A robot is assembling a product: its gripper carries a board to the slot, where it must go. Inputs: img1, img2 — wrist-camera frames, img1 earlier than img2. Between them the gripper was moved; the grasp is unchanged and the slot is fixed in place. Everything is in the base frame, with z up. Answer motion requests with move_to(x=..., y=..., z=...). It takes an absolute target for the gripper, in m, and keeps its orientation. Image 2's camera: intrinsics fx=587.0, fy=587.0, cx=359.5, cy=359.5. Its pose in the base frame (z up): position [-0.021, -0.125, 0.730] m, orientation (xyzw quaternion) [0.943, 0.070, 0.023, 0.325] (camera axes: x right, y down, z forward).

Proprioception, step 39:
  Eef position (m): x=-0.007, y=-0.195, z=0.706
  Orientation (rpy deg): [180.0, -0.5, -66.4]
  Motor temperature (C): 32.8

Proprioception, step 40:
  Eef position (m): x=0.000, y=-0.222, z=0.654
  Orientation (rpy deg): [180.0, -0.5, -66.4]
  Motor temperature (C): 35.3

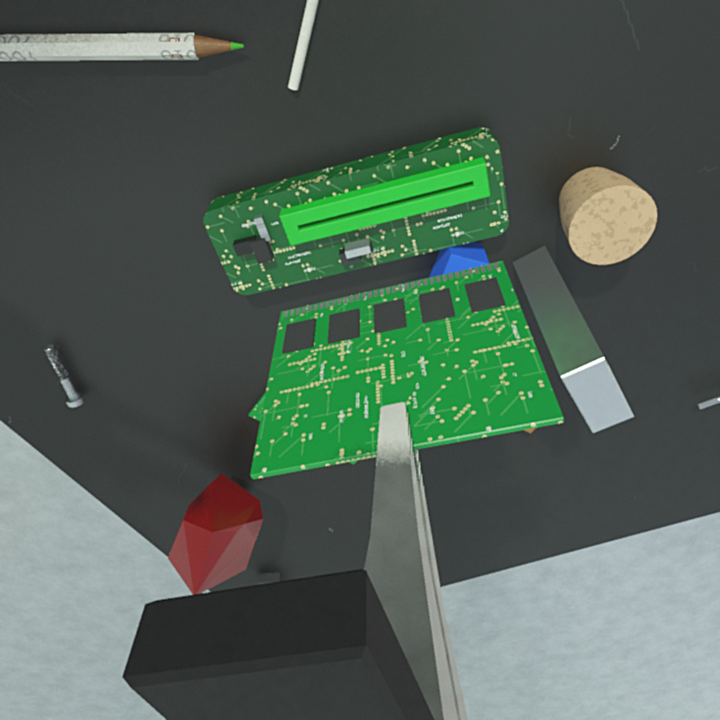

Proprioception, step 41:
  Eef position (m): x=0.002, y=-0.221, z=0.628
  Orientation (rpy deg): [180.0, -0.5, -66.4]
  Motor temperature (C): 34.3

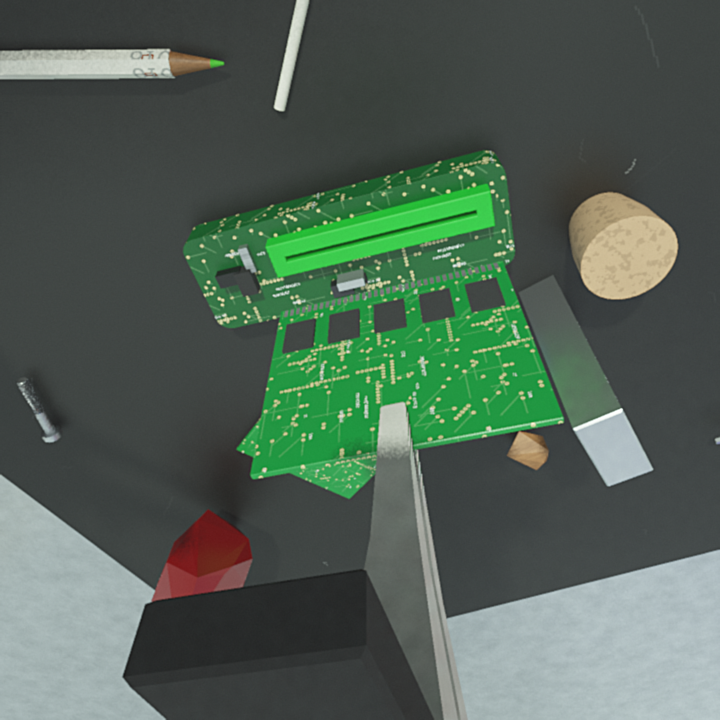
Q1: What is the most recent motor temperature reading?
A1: 34.3 C
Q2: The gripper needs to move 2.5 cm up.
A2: move_to(x=0.002, y=-0.221, z=0.653)
